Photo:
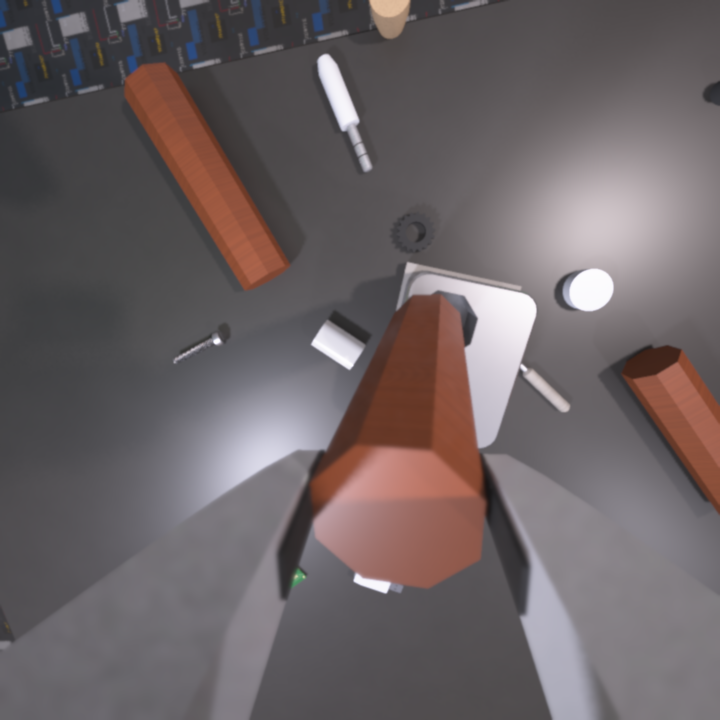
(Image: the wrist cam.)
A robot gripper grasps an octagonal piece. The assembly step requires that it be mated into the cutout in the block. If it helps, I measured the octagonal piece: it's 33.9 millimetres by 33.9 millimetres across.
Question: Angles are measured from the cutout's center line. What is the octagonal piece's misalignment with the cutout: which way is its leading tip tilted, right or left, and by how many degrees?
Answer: Right, 6 degrees
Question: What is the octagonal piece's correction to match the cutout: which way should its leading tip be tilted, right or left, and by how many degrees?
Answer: Left, 6 degrees
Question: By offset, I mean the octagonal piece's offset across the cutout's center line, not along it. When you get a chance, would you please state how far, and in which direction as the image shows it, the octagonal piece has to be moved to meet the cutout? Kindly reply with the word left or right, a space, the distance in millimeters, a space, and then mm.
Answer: right 10.6 mm
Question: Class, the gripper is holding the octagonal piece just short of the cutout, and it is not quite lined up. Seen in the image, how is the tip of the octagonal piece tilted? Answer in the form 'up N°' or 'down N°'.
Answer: up 7°
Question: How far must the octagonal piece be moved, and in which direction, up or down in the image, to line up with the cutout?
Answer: 1.9 mm down
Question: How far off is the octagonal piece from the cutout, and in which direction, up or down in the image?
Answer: 1.9 mm up
